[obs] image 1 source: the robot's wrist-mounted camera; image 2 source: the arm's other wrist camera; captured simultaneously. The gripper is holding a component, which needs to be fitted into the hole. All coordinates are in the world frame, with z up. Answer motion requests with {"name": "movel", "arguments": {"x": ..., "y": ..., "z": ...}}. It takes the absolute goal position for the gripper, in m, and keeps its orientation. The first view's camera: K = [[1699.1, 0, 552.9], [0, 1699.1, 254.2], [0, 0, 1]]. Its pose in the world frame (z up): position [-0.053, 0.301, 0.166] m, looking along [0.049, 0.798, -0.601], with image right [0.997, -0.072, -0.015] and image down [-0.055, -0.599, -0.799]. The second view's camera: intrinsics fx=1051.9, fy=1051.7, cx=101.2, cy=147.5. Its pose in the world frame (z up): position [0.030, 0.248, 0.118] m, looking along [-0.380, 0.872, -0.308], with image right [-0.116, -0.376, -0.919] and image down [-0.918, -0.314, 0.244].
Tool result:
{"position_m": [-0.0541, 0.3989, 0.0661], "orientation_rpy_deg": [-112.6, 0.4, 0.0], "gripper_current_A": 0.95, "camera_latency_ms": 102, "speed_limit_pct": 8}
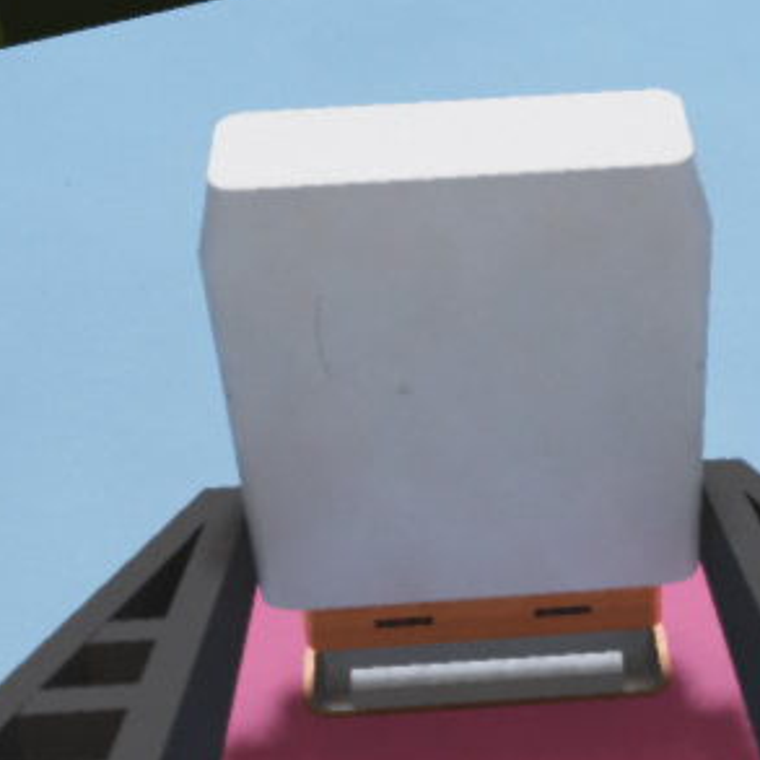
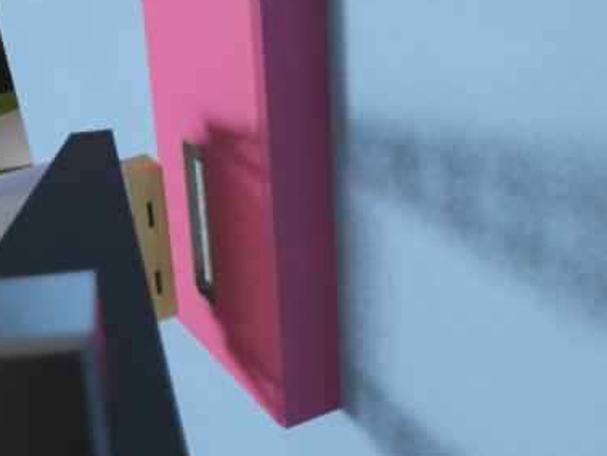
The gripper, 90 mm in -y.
{"name": "movel", "arguments": {"x": -0.0541, "y": 0.3089, "z": 0.0661}}
